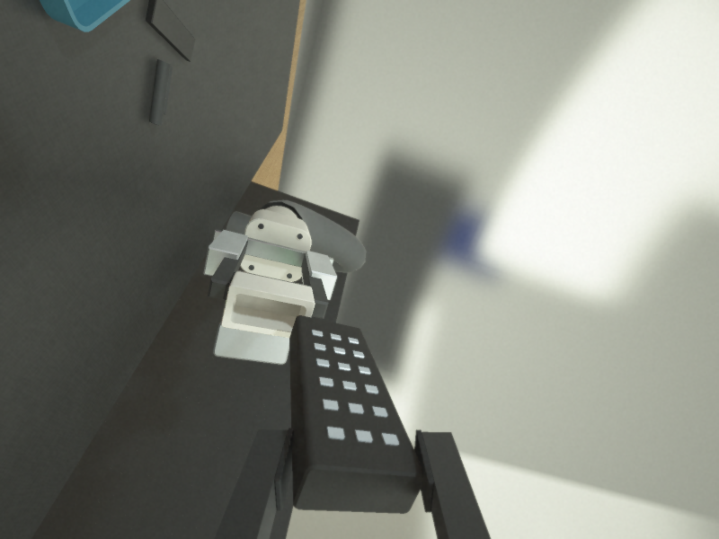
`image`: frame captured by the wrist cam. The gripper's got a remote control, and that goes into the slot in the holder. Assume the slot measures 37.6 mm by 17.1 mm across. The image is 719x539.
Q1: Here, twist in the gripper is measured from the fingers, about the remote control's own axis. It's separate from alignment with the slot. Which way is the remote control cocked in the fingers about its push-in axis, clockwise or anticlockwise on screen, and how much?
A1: clockwise, 19°
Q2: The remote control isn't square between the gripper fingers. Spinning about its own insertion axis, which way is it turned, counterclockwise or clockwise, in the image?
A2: clockwise
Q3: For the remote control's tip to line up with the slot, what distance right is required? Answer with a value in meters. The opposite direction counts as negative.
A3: -0.0290
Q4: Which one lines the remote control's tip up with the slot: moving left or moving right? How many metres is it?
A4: 0.0290 m left
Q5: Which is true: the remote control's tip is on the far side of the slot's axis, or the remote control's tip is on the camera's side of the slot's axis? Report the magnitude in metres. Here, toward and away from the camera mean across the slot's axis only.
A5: 0.0105 m to the far side
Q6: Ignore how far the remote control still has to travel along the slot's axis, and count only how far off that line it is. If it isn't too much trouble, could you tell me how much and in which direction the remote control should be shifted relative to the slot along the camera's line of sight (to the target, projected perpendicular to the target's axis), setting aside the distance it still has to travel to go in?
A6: 10.5 mm toward the camera
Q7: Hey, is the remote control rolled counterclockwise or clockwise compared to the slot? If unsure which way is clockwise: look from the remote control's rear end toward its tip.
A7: Clockwise
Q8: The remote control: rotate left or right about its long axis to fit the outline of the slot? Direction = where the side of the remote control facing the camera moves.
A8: Left
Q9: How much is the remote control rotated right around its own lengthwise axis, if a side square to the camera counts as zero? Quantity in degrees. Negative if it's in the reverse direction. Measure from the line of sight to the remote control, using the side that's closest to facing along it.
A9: 29
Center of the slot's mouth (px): (269, 314)
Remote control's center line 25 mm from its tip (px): (332, 361)
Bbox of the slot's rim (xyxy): [229, 292, 307, 334]
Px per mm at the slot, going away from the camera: 1.7
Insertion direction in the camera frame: [-0.21, -0.33, 0.92]
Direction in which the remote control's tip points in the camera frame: [-0.21, -0.33, 0.92]
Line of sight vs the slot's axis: 26°
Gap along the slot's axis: 0.0091 m
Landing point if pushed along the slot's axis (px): (324, 326)
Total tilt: 0°
